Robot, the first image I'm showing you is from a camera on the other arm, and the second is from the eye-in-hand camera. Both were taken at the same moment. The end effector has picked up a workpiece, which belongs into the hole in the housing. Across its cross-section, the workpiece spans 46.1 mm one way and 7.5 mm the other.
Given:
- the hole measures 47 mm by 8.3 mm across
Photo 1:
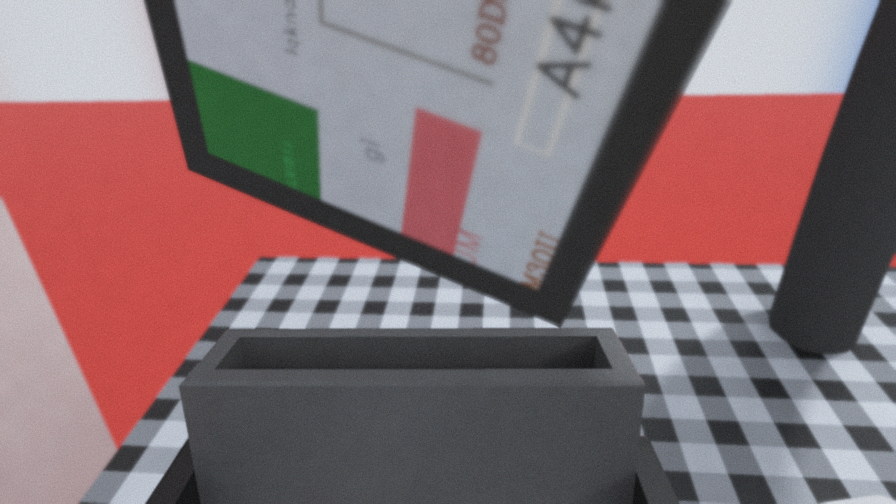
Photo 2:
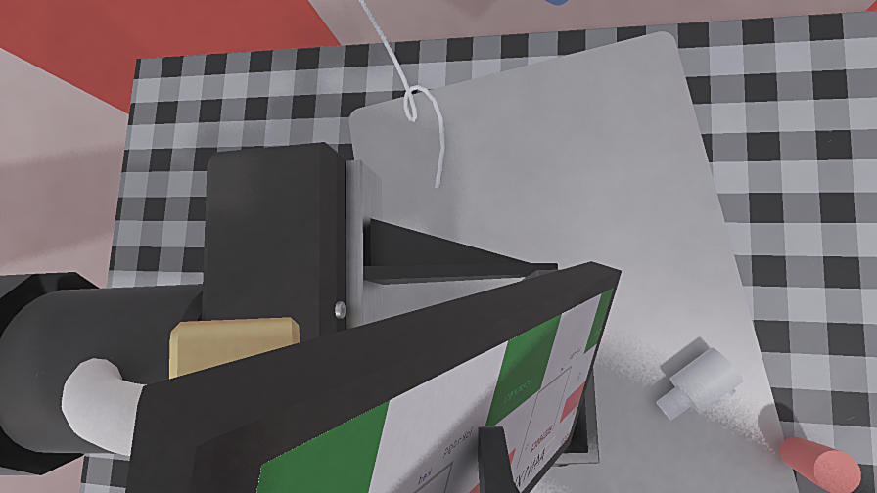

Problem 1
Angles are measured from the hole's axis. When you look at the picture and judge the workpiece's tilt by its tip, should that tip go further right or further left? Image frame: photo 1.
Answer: The tip should go further right.
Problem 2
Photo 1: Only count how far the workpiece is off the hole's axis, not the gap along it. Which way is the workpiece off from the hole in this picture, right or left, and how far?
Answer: Left, 3.6 mm
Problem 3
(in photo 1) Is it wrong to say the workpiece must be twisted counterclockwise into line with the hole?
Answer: No
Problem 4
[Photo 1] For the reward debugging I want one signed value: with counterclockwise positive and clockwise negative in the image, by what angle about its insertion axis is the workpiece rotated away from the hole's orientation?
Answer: -20°
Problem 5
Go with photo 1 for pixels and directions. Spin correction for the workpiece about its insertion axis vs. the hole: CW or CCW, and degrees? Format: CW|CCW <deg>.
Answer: CCW 20
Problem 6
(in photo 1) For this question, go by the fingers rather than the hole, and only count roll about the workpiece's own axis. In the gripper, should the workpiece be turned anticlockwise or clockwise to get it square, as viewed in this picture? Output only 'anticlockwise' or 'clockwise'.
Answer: anticlockwise
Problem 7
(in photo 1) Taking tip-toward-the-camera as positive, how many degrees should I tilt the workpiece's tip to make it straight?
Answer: 31 degrees
